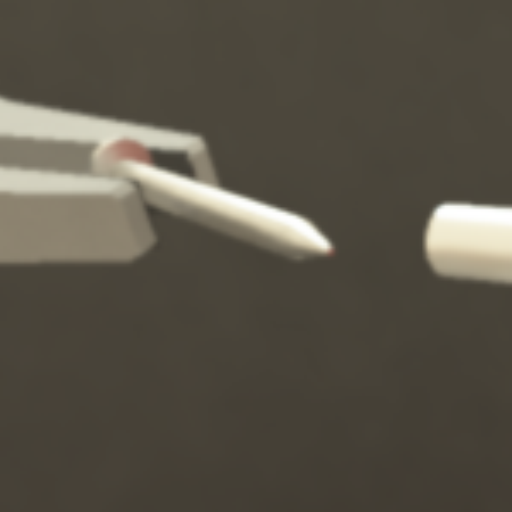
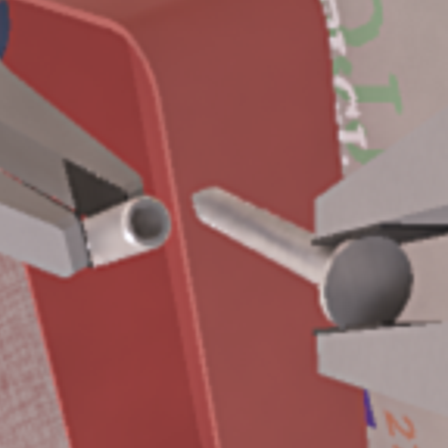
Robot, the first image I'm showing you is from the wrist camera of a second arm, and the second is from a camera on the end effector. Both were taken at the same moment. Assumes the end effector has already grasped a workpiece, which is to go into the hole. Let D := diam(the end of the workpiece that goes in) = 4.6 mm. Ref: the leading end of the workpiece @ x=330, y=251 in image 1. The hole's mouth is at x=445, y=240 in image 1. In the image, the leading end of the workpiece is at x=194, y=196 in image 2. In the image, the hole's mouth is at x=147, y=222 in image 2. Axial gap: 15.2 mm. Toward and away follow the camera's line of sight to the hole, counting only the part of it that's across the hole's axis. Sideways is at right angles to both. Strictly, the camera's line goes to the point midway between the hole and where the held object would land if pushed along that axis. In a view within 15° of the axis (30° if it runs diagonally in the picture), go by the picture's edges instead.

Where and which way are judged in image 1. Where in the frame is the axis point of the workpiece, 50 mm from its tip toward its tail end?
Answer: x=127, y=178
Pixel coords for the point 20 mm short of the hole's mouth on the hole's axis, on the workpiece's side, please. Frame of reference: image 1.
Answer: x=304, y=228
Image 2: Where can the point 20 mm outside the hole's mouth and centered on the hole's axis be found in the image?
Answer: x=196, y=204
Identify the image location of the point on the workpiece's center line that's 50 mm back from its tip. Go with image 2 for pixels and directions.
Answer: x=361, y=282
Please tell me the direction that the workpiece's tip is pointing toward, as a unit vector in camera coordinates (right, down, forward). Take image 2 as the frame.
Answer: [-0.37, -0.39, 0.84]
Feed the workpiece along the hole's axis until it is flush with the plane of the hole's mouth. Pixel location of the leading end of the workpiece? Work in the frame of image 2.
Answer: x=157, y=210
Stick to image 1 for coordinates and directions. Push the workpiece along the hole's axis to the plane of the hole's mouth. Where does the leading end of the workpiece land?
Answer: x=439, y=261
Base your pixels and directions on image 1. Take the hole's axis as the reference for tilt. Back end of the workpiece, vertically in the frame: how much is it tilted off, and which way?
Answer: 7.9°, up
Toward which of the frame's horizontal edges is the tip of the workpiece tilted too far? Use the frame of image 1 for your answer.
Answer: Toward the bottom edge
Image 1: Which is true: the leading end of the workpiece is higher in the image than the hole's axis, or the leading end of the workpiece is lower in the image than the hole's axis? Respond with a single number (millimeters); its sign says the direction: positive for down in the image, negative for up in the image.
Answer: 2
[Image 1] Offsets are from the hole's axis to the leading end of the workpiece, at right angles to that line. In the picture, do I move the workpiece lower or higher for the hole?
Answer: Move it higher in the picture.
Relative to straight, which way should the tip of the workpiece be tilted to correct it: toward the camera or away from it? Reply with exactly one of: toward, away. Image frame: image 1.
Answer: away
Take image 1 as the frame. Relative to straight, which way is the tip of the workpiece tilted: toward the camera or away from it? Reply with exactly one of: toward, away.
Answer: toward
